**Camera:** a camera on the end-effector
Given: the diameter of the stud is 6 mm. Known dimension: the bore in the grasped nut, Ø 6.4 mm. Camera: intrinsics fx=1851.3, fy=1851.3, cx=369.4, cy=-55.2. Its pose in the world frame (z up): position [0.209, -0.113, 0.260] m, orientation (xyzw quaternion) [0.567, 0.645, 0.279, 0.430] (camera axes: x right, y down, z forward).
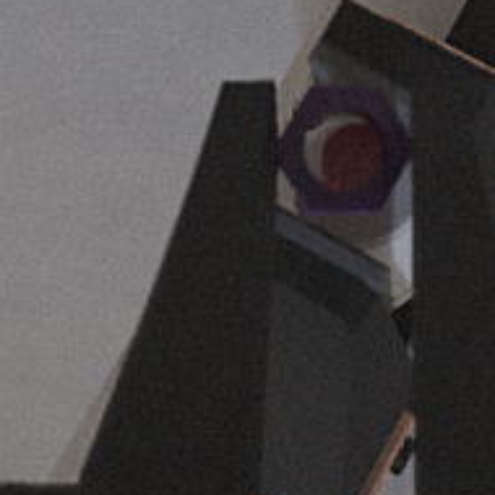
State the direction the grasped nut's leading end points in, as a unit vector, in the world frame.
[0.95, -0.17, -0.28]
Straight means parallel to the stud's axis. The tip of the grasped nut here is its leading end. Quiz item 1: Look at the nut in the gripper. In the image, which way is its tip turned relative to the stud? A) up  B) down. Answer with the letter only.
A
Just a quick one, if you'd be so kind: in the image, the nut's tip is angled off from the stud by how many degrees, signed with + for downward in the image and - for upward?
-6°
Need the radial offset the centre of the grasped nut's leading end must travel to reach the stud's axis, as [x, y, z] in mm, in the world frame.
[0.0, 1.2, -0.2]
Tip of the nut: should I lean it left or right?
Right.
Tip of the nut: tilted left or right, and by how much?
Left by 6°
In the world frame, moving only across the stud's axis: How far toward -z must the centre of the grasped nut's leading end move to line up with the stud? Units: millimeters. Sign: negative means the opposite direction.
0.2
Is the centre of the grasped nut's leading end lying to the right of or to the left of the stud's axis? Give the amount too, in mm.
left, 1.2 mm
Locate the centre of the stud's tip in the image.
(356, 157)
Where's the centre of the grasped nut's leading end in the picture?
(341, 153)
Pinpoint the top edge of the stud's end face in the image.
(356, 121)
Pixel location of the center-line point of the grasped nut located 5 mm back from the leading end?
(345, 148)
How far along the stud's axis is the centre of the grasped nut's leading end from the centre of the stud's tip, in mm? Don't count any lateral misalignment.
Can't tell exactly from nearly end-on: about 0 to 7 mm. A side view would settle it.
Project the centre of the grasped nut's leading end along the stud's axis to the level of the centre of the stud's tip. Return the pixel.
(341, 155)
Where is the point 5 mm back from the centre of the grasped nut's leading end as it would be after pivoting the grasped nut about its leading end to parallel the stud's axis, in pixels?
(338, 141)
